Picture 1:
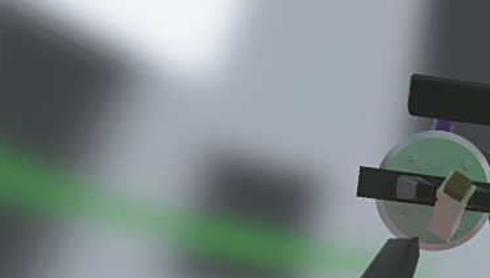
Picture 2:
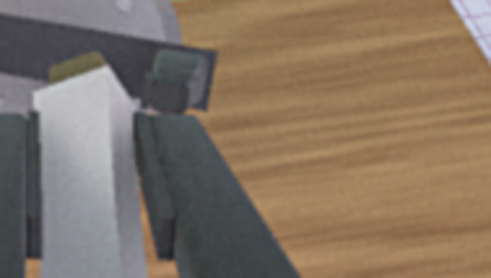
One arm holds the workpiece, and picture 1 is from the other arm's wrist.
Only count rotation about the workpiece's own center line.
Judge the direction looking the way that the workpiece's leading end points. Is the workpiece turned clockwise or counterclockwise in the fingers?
counterclockwise
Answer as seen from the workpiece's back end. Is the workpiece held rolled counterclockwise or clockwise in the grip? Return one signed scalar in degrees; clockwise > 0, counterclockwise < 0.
-27
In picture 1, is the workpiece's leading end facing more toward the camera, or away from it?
toward
